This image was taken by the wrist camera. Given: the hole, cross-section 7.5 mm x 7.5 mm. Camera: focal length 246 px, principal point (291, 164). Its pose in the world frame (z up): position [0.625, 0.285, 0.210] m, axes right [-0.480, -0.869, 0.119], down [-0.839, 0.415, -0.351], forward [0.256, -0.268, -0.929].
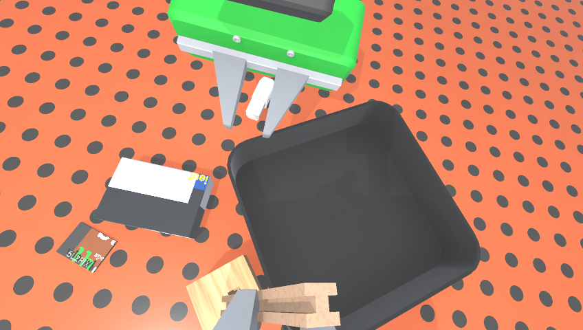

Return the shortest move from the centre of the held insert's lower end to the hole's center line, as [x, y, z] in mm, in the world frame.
[-1.1, 2.2, 0.0]

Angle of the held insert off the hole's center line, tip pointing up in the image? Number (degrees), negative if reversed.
-8

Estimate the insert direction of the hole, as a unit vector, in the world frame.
[0.00, 0.00, -1.00]

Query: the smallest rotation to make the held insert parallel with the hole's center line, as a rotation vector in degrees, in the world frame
[-21, 2, 0]

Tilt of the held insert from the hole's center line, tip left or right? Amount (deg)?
left, 19°

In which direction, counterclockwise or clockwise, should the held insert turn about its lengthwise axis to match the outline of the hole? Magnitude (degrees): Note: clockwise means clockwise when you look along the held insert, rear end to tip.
counterclockwise, 29°

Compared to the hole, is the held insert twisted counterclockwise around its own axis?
no

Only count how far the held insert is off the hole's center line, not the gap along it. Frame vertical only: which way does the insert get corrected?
Toward the bottom

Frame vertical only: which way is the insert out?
Toward the top

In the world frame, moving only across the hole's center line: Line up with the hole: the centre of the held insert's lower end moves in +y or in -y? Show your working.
Move right ≈ -1.4 mm, along [-0.48, -0.88, 0.00]
Move down in the image ≈ 2.0 mm, along [-0.88, 0.48, 0.00]
y: -1.4 × -0.88 + 2.0 × 0.48 = 2.2 mm
Answer: +y

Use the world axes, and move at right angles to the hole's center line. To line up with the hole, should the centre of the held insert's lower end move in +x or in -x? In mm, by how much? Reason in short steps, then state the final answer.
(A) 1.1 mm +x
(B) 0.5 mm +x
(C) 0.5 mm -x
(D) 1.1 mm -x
Move right ≈ -1.4 mm, along [-0.48, -0.88, 0.00]
Move down in the image ≈ 2.0 mm, along [-0.88, 0.48, 0.00]
x: -1.4 × -0.48 + 2.0 × -0.88 = -1.1 mm
Answer: D

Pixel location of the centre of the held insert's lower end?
(229, 305)

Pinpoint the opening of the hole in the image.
(236, 295)

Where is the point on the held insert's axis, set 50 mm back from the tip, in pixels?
(274, 304)

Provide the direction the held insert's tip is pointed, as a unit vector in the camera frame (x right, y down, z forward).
[-0.43, 0.45, 0.78]

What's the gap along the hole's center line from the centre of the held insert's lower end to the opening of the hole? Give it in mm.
Unclear when looking along the axis: roughly 36 to 53 mm. A look from the side would settle it.

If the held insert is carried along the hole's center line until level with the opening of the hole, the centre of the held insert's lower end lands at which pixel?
(238, 291)
